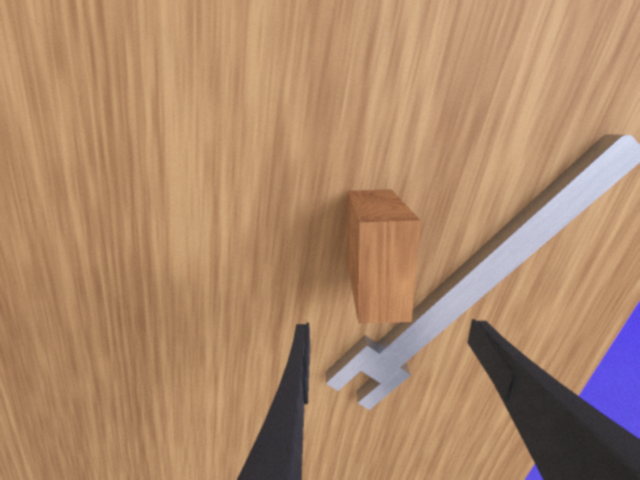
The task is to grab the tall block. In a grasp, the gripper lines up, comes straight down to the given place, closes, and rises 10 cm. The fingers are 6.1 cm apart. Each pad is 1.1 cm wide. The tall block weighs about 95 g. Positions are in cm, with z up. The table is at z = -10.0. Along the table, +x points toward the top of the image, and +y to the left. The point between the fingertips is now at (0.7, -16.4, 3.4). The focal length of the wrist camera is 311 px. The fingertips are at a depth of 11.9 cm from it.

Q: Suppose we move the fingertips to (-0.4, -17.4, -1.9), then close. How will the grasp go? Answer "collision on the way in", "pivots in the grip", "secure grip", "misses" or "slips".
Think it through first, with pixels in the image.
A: Open fingertips: (331, 288) and (441, 285)
Their height above the table: 8.1 cm
Way in: clear.
Between the pads: nothing. They close 0.7 cm short of it.
Answer: misses

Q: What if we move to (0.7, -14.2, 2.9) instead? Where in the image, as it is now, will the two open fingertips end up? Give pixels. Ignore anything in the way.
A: (255, 325) and (407, 322)

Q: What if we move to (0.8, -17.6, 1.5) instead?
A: (339, 303) and (478, 300)

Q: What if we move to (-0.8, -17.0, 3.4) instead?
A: (327, 364) and (478, 361)

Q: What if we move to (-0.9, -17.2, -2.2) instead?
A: (328, 292) and (434, 290)
